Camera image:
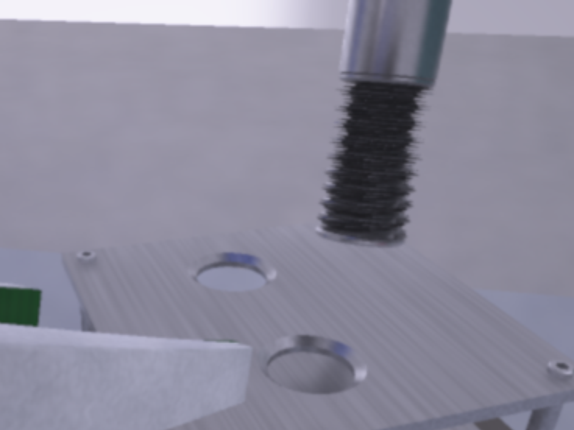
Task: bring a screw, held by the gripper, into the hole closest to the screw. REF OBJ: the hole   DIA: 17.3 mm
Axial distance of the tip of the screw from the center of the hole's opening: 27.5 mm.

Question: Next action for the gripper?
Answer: Swing the screw's top 14° nearer to the camera, pivoting on its tip. Move the screw 5.4 mm to the left and 1.4 mm further from the camera. Then slide it straight in.

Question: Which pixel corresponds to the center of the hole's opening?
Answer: (311, 362)

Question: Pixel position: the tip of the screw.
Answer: (359, 238)

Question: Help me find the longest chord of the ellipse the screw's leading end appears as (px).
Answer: 85 px

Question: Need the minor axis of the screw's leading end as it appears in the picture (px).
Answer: 13 px

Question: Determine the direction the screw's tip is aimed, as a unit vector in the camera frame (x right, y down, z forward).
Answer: [-0.08, 0.94, 0.34]

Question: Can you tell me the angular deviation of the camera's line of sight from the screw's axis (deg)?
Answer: 81°

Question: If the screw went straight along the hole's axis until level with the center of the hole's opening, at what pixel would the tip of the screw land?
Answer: (338, 370)
